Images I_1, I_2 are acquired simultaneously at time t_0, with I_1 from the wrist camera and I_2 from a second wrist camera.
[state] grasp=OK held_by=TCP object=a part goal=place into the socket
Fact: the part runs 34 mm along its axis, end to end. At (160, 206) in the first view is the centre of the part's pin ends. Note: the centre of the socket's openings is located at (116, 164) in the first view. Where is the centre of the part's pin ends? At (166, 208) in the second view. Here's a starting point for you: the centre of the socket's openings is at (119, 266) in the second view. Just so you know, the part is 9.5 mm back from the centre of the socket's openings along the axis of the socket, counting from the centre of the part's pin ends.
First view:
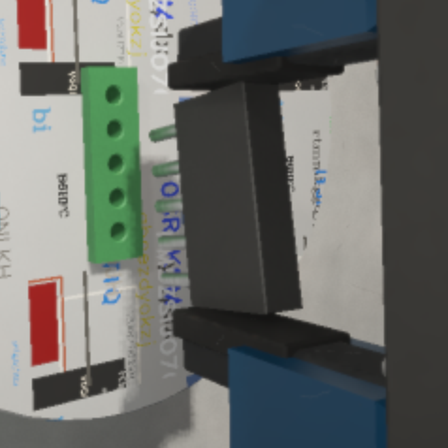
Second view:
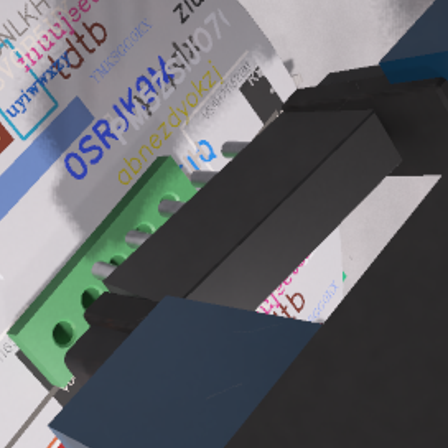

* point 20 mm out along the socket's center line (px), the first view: (168, 168)
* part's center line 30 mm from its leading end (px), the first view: (257, 196)
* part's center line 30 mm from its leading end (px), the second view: (277, 226)
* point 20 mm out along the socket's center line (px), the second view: (192, 272)
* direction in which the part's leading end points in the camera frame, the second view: [-0.37, -0.04, 0.93]
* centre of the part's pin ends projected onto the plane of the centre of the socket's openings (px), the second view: (133, 209)
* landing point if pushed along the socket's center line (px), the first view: (136, 202)
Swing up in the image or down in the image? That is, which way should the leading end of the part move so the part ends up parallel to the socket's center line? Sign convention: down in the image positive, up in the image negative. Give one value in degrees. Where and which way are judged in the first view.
-9
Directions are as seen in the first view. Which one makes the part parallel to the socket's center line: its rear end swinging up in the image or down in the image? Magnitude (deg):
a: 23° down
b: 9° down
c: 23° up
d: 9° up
b
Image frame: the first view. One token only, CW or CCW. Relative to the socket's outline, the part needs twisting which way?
CCW
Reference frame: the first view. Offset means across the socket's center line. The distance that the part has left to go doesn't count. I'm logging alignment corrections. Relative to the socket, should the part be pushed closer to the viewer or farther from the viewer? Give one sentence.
It should be pushed closer to the viewer.
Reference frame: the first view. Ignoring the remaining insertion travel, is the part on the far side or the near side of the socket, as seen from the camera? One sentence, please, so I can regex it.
It is on the far side.
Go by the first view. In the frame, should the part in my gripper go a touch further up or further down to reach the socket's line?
up
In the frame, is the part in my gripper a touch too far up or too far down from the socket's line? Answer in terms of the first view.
down
